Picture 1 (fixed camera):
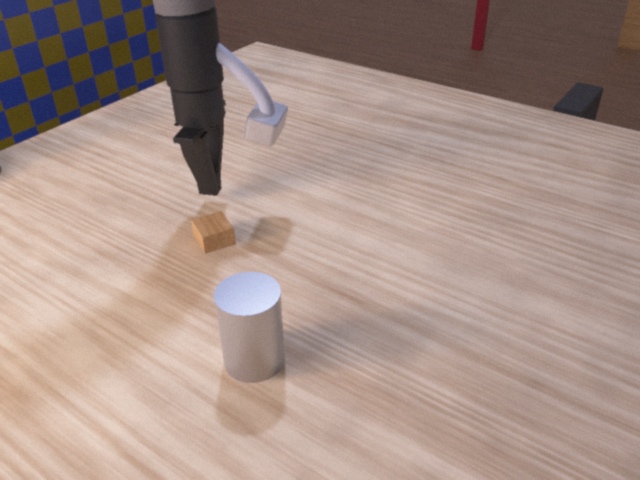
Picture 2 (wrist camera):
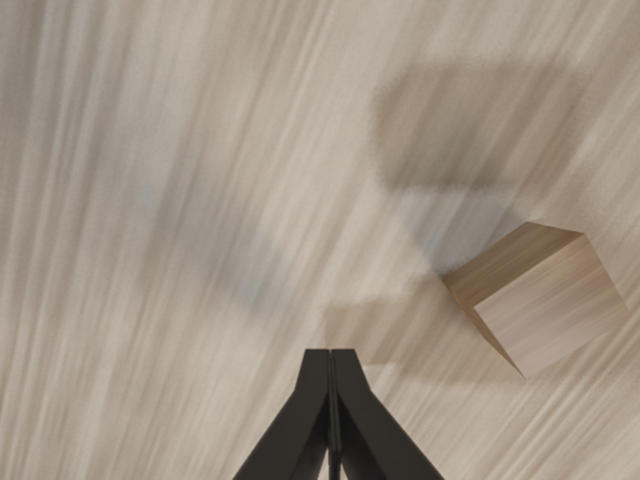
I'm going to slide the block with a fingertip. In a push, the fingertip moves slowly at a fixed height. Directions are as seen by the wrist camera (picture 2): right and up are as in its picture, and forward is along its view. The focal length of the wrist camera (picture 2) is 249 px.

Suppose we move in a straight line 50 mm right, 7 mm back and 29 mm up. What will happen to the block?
It slides, and turns clockwise by about 35° (seen from above).

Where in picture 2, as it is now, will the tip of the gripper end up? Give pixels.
[499, 287]

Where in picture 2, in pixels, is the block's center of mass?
[526, 296]

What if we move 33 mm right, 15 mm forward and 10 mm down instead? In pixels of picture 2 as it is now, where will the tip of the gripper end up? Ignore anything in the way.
[414, 378]
